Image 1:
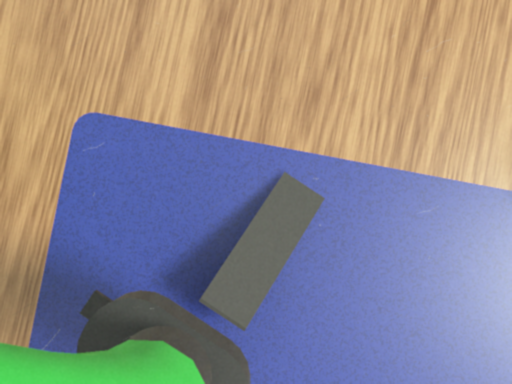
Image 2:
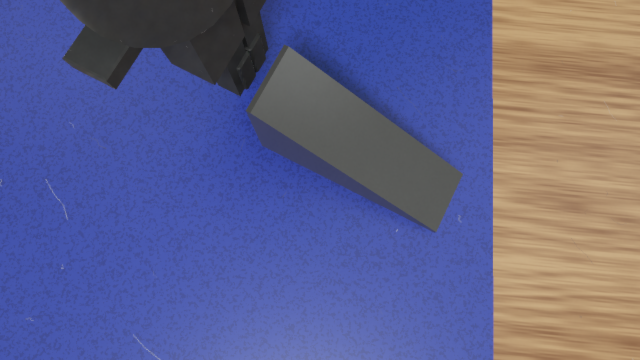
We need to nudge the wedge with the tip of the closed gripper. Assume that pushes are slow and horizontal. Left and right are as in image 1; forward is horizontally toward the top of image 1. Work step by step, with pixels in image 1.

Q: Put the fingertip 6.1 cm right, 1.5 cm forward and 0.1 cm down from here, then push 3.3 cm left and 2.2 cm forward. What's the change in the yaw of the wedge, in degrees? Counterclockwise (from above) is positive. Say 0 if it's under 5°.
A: Center of mass: [253, 264]
Path: [290, 302] to [235, 266]
Looking along the push, its line passes 0.7 cm left of the center of mass.
Pushing on the left turns it clockwise.
Answer: -30
